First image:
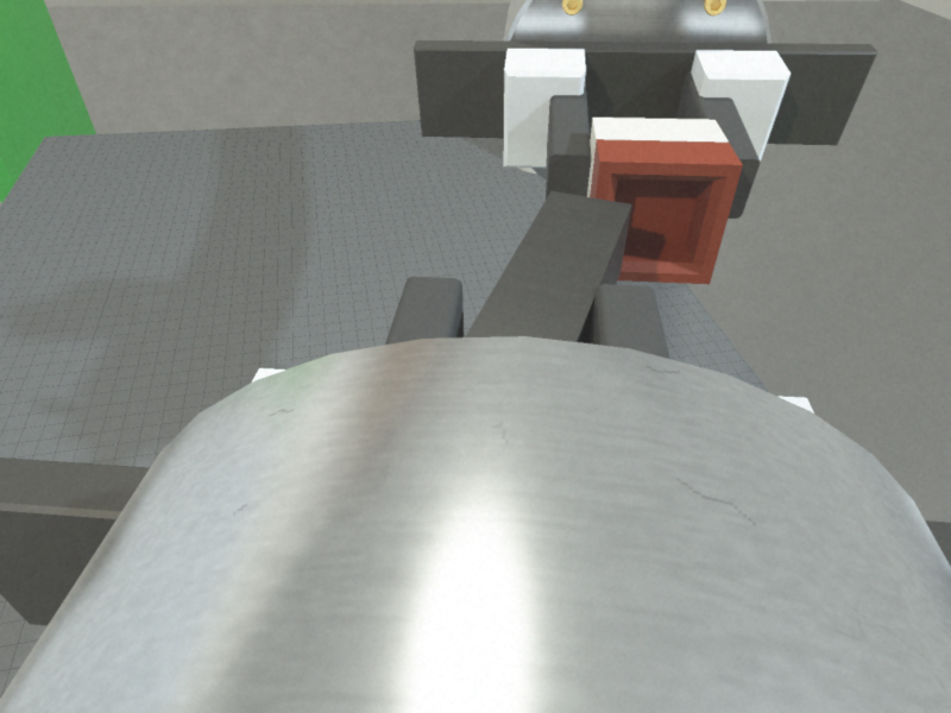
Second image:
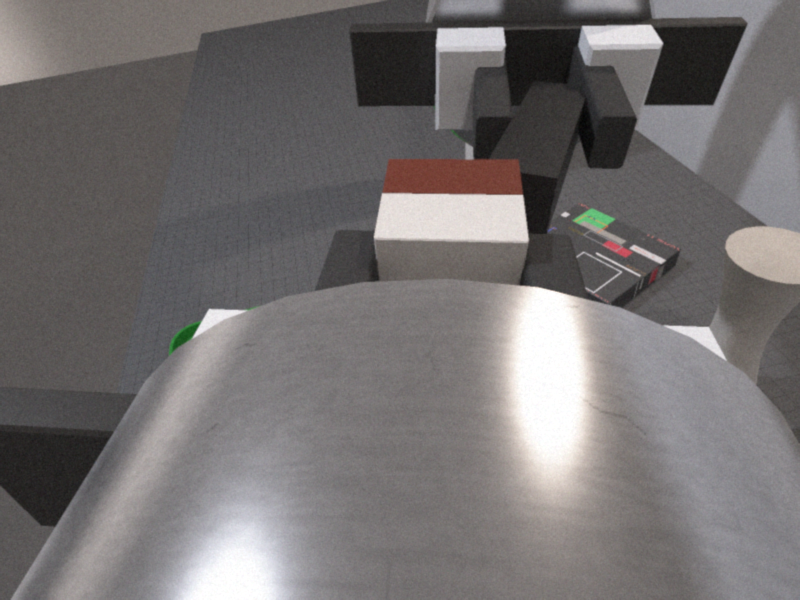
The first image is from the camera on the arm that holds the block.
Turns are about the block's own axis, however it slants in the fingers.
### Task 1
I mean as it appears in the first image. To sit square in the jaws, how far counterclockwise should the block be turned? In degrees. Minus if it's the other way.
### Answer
-1
